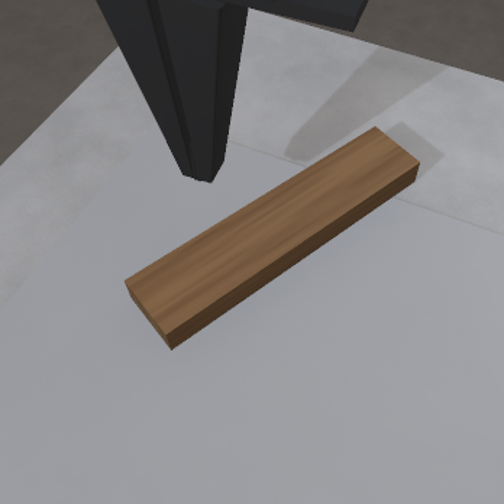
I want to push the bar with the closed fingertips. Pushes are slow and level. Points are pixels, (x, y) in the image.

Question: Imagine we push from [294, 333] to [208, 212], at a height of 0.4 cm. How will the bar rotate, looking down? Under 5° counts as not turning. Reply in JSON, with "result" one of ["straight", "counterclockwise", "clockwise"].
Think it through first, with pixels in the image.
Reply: In the image, it goes mostly up.
The center of mass is at [284, 226].
The push's line passes left of the center of mass.
Pushing up, left of the center of mass, turns it clockwise.
Answer: {"result": "clockwise"}
